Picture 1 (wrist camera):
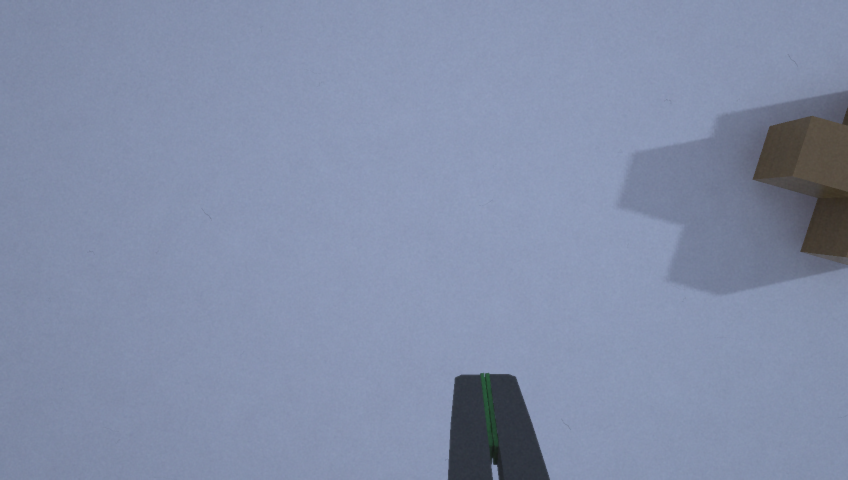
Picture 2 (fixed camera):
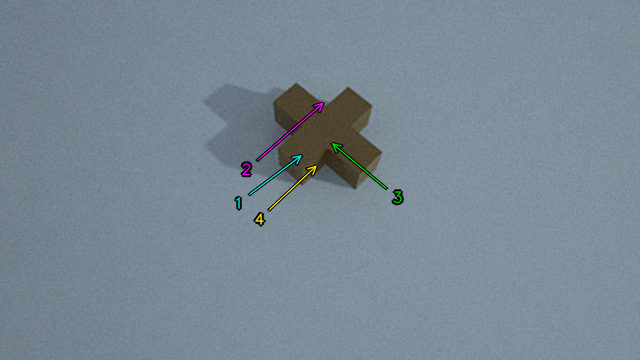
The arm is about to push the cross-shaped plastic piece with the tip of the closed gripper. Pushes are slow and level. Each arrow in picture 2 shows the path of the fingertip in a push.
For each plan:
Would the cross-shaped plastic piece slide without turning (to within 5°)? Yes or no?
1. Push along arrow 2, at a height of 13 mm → No
